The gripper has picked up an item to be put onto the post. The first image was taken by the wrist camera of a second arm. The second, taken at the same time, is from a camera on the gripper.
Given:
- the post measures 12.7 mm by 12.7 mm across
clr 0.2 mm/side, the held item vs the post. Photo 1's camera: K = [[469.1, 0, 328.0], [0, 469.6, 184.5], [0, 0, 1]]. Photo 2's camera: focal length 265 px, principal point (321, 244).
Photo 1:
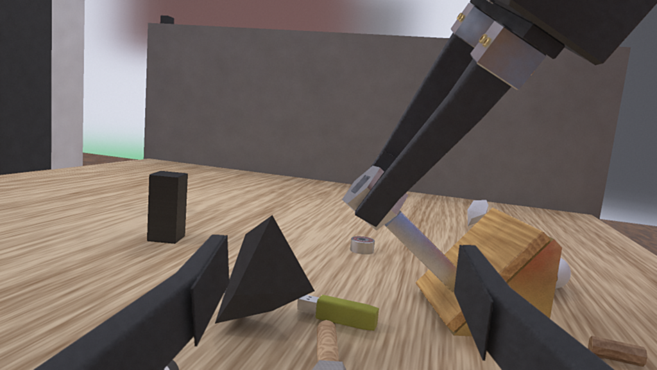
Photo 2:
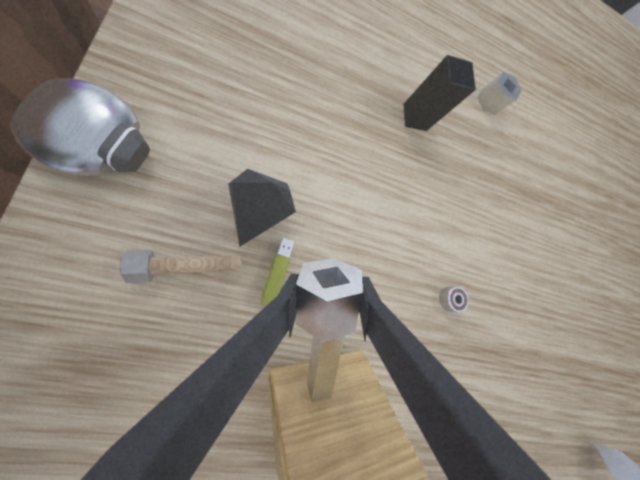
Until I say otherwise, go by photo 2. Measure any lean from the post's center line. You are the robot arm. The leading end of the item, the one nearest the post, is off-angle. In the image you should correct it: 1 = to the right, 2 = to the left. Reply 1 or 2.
2

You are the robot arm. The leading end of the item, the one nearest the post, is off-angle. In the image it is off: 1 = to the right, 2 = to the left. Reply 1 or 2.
1

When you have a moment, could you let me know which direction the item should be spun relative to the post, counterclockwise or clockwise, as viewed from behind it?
Clockwise

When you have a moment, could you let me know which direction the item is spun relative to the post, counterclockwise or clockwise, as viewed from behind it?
Counterclockwise

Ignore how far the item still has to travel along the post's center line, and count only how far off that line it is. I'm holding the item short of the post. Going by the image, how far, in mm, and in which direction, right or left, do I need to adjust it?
2.1 mm, right

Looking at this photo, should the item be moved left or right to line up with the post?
It should be moved right.

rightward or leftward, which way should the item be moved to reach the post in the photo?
rightward

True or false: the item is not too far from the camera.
True

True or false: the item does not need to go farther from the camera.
False

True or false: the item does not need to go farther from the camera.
False
